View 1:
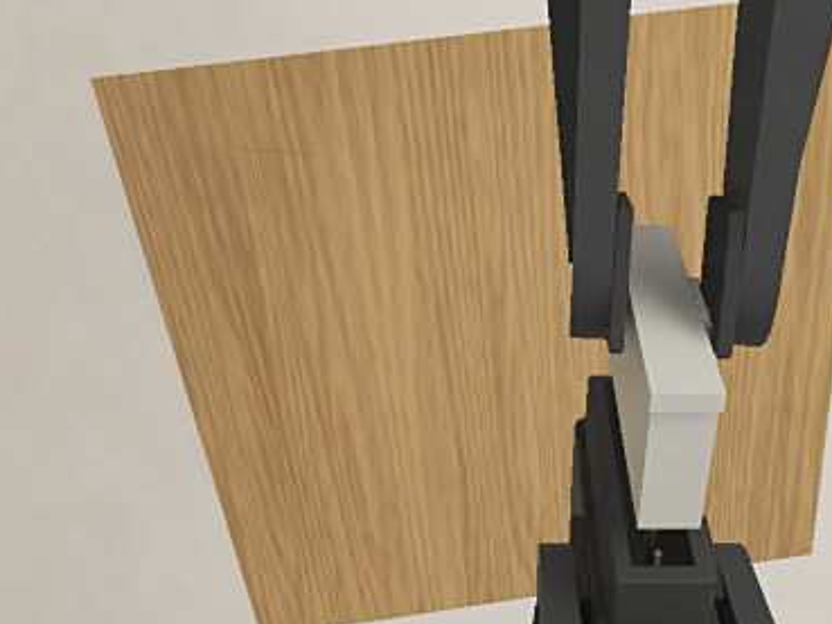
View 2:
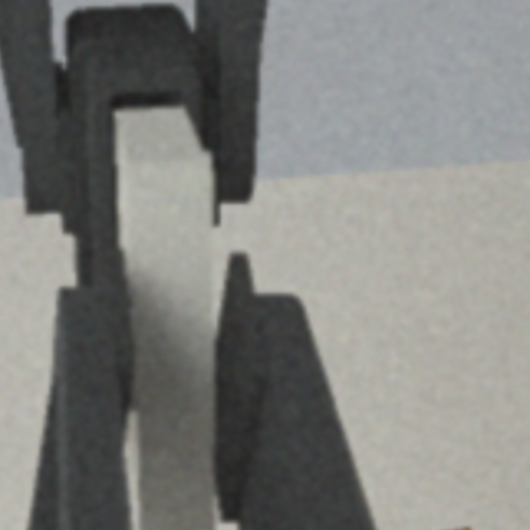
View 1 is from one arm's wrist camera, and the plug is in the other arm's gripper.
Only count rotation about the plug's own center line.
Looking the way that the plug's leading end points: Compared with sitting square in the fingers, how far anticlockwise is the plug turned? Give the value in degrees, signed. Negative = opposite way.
+5
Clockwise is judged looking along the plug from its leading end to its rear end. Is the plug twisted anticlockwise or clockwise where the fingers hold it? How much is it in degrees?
clockwise, 5°
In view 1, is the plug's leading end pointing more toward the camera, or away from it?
away
